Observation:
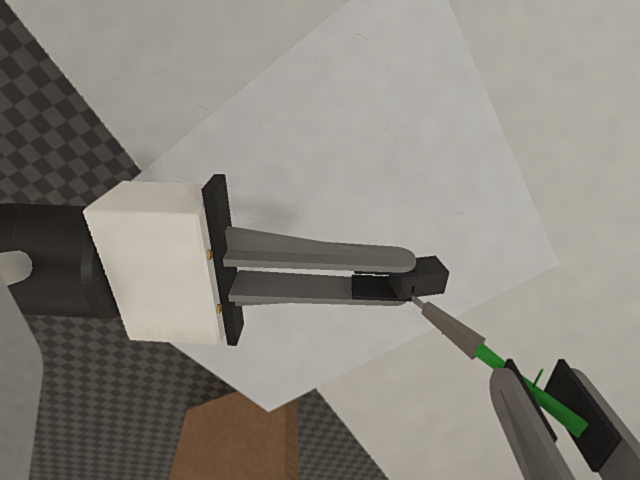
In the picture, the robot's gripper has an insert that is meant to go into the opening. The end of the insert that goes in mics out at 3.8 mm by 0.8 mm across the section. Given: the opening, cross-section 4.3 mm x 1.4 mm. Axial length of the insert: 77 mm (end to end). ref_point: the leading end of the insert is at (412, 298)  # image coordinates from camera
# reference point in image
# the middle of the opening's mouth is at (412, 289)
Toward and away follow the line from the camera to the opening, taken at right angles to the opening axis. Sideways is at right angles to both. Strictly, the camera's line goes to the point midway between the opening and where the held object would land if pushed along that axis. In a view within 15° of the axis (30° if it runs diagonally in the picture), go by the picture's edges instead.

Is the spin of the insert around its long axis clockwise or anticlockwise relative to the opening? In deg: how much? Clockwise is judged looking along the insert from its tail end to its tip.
Hard to tell from this view: probably between 31° clockwise and 12° anticlockwise. A closer look or another angle would help.
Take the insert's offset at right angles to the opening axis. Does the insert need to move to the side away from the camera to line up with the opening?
Yes
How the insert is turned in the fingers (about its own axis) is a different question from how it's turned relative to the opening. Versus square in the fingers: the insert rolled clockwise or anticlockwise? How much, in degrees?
Hard to tell from this view: somewhere between 29° clockwise and 15° anticlockwise. A closer look or another angle would help.
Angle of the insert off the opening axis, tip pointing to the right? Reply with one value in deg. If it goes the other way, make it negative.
-18
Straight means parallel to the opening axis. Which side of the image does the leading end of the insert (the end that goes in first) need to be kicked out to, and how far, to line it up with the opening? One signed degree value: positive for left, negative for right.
-18°
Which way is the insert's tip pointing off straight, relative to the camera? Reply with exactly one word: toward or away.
toward
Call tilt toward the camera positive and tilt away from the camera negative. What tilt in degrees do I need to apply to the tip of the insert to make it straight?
-13°
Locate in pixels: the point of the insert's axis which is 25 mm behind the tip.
(455, 331)
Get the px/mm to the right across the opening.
2.0
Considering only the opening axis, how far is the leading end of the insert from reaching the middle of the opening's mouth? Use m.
0.006 m
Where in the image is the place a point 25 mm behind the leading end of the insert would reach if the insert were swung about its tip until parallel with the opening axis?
(437, 336)
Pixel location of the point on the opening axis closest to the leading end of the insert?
(418, 297)
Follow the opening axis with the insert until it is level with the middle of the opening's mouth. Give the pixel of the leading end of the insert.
(407, 289)
